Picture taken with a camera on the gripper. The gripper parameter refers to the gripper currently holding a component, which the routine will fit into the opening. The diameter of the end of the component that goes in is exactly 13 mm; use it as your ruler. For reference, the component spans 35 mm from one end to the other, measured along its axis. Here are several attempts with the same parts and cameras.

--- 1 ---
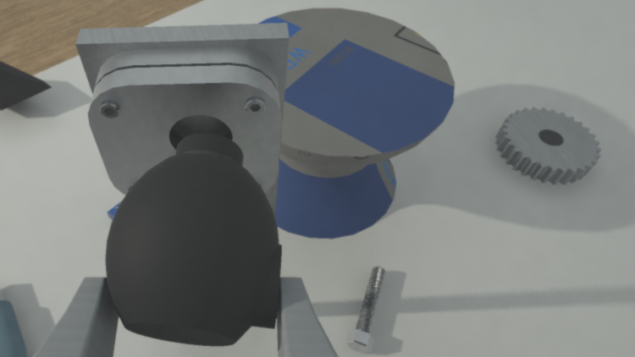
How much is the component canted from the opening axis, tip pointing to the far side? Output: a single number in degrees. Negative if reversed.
-11.5
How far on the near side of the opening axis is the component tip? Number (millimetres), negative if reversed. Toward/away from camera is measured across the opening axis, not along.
5
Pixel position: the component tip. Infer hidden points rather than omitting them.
(210, 151)

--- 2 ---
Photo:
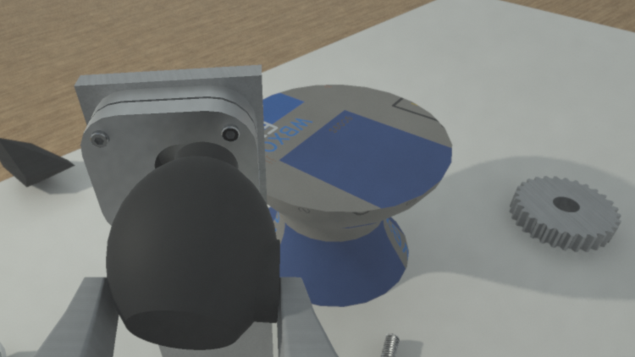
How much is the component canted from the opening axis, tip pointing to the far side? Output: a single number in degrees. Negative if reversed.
-13.8
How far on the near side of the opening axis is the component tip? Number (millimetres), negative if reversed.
10
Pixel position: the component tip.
(206, 162)

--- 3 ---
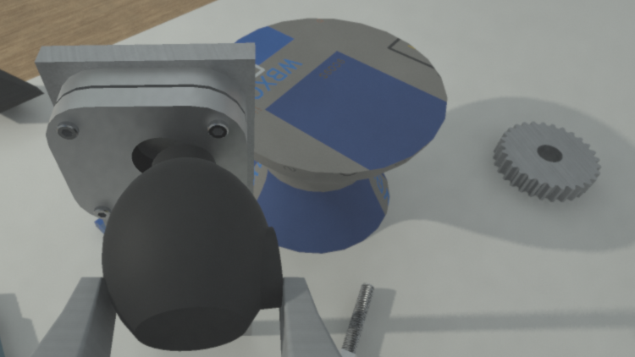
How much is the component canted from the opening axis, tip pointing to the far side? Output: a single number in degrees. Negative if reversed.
1.2
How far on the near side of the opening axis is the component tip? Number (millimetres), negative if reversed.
1
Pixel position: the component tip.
(184, 165)

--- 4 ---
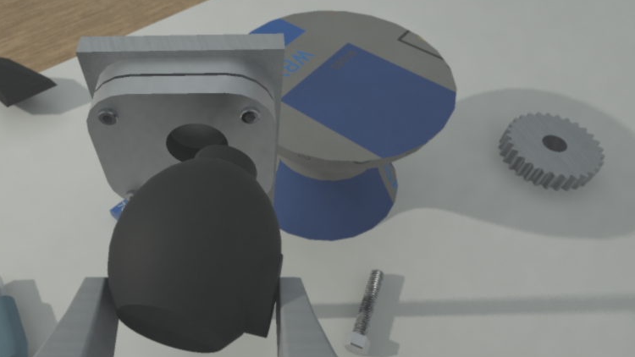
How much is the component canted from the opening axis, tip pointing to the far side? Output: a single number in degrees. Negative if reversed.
-1.7
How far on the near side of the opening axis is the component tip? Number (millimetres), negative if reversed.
4
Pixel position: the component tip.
(226, 165)

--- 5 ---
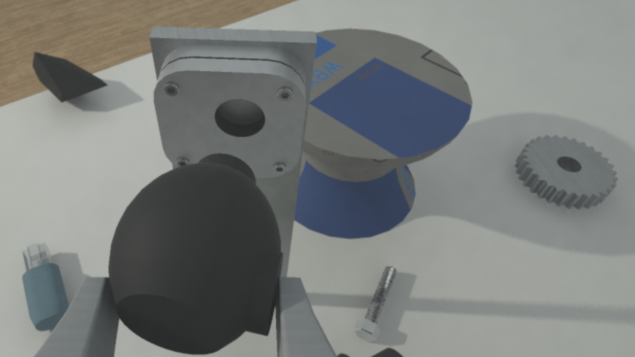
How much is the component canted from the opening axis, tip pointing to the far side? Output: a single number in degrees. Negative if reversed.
3.1
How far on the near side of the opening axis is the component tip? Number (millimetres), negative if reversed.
11
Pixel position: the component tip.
(226, 175)
